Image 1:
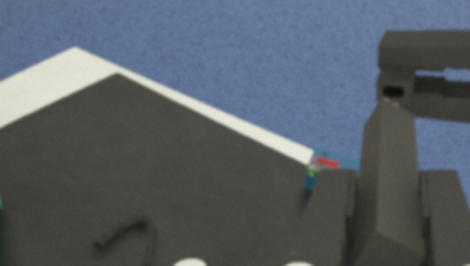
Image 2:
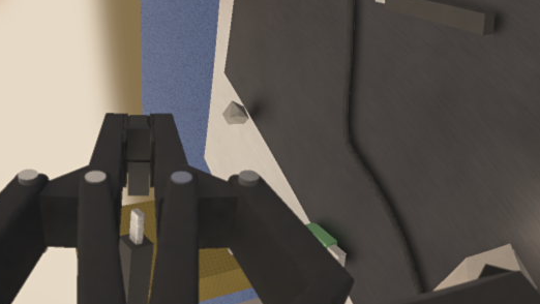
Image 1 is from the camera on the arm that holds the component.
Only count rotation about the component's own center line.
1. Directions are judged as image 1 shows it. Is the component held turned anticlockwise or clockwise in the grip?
Clockwise
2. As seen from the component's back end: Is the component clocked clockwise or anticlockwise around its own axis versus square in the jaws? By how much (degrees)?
30° clockwise
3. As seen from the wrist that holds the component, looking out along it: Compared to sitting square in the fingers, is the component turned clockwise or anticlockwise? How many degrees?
30° clockwise
